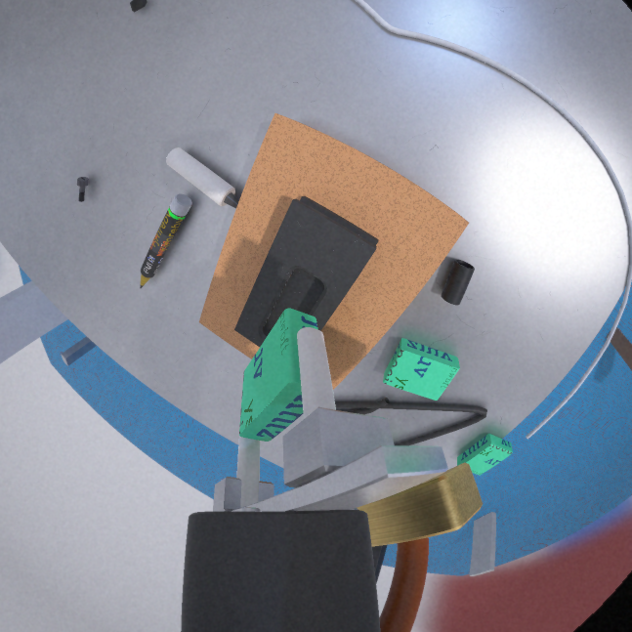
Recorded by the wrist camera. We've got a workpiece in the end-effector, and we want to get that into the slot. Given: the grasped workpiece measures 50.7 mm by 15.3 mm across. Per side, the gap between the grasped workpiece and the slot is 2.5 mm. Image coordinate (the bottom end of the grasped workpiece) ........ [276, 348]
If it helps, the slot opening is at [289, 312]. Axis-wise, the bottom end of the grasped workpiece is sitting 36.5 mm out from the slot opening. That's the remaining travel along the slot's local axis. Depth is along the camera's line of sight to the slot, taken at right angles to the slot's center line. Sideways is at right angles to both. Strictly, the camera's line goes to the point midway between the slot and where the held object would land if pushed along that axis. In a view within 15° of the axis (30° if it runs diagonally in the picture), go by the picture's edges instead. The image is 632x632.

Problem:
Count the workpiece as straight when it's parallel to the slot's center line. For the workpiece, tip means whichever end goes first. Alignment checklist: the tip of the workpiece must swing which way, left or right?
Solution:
right
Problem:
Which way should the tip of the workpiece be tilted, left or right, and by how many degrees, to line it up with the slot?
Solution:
Right, 26 degrees
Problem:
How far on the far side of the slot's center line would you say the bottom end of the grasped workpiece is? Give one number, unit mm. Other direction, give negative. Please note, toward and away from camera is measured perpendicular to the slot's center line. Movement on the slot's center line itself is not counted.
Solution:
-5
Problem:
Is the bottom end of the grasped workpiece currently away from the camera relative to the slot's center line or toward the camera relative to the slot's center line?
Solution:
toward
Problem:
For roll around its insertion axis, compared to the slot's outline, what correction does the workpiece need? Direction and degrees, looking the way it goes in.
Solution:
Counterclockwise 3°
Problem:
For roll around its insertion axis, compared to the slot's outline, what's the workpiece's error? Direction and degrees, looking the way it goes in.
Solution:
Clockwise 3°
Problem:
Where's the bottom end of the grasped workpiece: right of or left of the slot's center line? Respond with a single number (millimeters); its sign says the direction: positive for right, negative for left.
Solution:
6
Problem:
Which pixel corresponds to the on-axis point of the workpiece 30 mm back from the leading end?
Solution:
[277, 404]
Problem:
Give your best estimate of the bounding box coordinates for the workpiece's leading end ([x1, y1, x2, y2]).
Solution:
[242, 306, 318, 380]
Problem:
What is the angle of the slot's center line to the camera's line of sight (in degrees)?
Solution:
37°
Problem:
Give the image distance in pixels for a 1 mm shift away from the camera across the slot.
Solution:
1.4
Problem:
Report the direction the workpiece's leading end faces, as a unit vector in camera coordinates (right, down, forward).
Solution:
[-0.02, -0.60, 0.80]
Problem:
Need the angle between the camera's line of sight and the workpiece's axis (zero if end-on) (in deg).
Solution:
49°
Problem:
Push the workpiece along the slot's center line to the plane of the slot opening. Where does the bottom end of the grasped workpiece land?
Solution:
[301, 312]
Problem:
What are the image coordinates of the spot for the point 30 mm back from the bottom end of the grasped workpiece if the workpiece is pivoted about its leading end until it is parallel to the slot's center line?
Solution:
[246, 391]
